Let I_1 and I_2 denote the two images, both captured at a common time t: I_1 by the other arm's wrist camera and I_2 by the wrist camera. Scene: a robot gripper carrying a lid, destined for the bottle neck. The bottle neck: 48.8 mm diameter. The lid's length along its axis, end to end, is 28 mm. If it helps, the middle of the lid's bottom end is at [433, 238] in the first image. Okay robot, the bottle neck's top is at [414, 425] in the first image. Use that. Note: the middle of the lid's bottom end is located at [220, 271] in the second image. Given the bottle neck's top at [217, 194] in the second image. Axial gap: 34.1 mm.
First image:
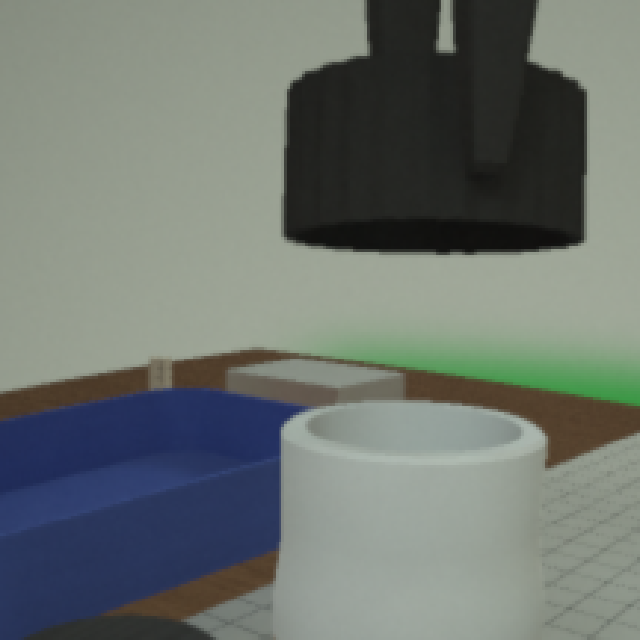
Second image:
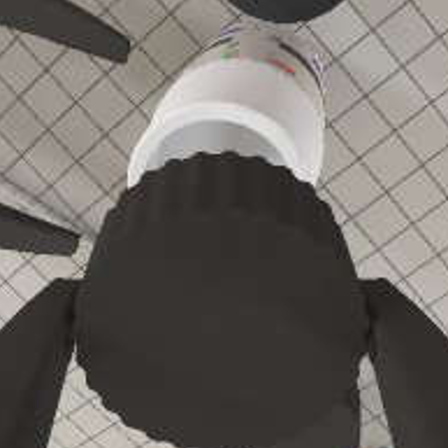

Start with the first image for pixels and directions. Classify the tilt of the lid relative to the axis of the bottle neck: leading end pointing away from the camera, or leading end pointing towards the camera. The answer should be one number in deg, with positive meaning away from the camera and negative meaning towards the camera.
-8
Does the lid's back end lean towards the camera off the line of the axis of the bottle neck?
No
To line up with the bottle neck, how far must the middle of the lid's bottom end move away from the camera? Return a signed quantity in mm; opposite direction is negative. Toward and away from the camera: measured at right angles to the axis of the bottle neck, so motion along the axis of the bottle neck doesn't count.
-6.4
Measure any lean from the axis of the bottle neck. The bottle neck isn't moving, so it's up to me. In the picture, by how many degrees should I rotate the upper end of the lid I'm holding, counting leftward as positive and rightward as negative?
-2°
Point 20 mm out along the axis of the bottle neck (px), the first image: [419, 317]
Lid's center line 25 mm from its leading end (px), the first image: [436, 108]
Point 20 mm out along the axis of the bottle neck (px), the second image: [204, 227]
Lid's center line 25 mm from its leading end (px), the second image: [220, 336]
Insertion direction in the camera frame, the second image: [0.15, -0.35, 0.93]
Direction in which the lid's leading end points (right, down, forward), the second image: [0.00, -0.36, 0.93]
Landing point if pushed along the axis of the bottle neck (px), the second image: [239, 207]
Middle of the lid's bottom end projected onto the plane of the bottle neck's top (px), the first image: [425, 418]
